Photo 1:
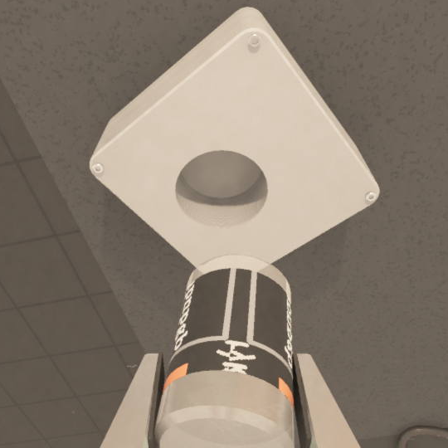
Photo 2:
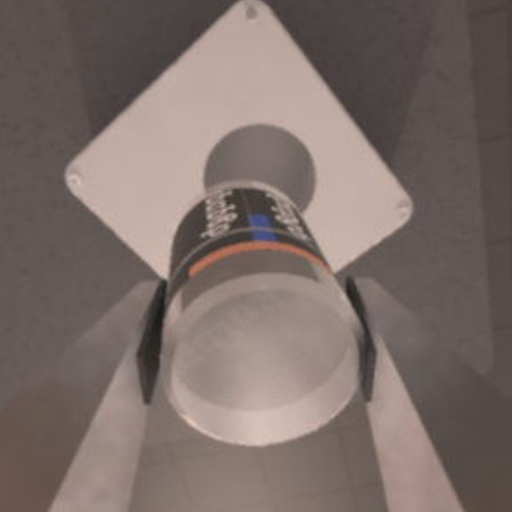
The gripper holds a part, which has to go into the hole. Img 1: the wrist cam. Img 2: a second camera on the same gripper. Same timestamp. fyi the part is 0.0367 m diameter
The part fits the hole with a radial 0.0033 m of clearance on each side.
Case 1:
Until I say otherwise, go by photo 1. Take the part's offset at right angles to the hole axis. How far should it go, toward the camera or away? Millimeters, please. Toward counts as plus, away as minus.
+2.7 mm

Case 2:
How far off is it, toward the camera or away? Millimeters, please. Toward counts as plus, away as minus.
-2.7 mm

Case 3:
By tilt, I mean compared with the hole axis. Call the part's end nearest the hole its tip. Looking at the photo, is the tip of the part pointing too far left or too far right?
It's pointing too far right.

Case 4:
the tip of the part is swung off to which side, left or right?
right

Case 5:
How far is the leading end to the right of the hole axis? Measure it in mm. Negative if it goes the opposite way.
+5.7

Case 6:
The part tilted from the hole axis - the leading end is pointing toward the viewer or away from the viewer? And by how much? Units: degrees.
1° toward

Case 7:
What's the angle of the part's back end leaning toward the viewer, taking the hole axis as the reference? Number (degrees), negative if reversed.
-1
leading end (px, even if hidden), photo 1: (238, 289)
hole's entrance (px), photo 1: (221, 191)
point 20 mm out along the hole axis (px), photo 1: (221, 216)
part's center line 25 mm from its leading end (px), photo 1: (233, 346)
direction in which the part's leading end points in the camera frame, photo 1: [0.11, -0.58, 0.81]
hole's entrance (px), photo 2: (259, 181)
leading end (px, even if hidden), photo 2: (239, 243)
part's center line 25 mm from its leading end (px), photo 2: (248, 285)
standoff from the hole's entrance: 62.1 mm
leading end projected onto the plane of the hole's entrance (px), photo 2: (244, 175)
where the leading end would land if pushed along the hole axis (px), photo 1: (233, 196)

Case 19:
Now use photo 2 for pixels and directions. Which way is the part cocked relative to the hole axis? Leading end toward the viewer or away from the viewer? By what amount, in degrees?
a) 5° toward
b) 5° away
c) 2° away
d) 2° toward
c
